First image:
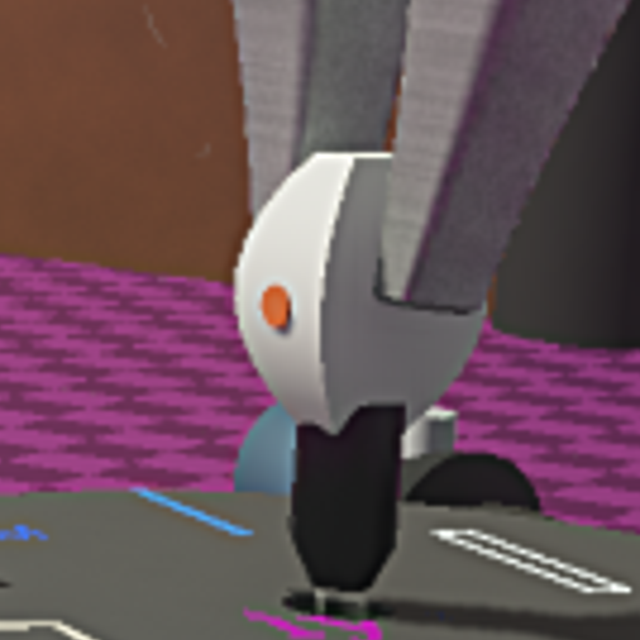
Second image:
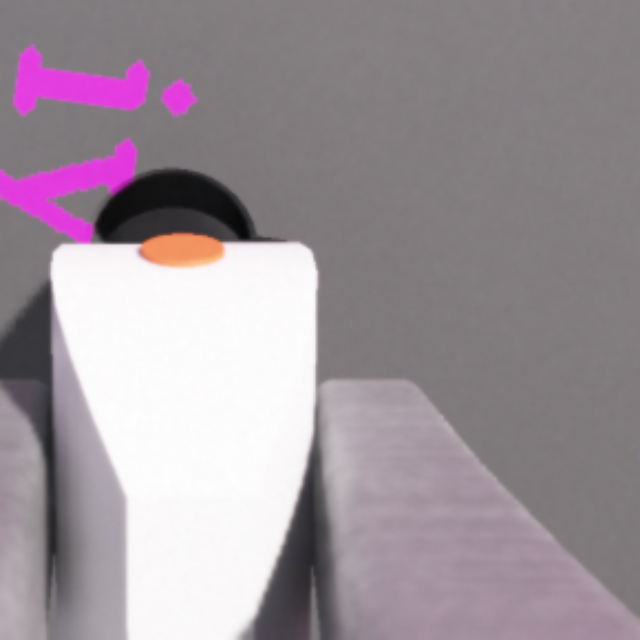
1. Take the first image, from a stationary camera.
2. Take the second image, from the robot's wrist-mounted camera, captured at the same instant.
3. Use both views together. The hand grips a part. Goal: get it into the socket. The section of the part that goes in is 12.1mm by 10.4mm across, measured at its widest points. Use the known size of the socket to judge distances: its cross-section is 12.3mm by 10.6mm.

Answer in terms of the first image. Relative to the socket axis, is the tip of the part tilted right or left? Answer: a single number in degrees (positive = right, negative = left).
0

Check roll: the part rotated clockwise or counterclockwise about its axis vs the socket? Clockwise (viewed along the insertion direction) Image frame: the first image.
counterclockwise

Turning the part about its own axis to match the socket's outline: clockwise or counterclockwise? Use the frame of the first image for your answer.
clockwise

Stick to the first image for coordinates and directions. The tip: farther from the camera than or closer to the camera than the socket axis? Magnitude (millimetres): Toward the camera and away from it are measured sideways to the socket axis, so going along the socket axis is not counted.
0.0 mm
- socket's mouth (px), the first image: (338, 606)
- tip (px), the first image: (340, 585)
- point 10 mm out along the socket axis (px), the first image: (346, 508)
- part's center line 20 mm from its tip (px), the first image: (354, 386)
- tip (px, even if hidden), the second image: (171, 263)
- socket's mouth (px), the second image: (171, 252)
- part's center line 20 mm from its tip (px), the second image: (178, 385)
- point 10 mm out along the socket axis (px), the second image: (172, 306)
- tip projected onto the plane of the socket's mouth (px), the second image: (170, 251)
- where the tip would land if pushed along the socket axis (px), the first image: (338, 607)
